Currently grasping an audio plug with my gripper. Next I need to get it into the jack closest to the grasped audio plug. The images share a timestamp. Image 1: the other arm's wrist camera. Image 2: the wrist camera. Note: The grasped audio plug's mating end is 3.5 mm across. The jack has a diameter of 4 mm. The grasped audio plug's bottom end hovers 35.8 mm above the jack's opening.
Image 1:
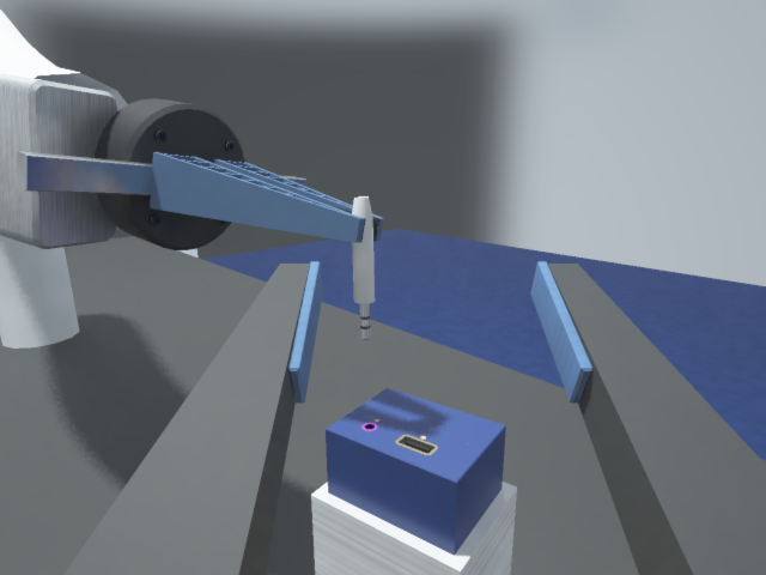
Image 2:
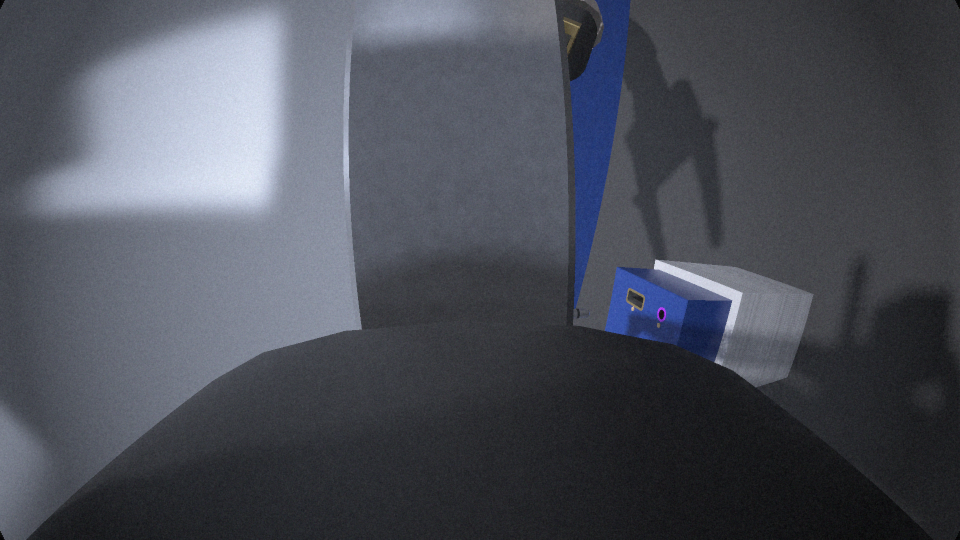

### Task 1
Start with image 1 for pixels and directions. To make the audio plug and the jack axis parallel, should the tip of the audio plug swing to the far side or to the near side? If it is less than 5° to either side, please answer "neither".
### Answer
neither

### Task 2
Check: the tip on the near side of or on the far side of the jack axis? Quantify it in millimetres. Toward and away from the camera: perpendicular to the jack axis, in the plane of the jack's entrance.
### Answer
0 mm
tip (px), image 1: [365, 339]
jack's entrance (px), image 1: [369, 426]
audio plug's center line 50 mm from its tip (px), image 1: [361, 197]
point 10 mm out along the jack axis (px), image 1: [369, 403]
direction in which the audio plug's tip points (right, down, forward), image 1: [0.02, 0.98, 0.21]
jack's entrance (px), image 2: [661, 314]
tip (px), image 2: [587, 312]
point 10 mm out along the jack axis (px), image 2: [642, 314]
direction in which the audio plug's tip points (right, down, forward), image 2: [0.98, 0.00, 0.19]
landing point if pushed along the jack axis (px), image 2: [662, 312]
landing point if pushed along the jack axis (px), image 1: [367, 427]
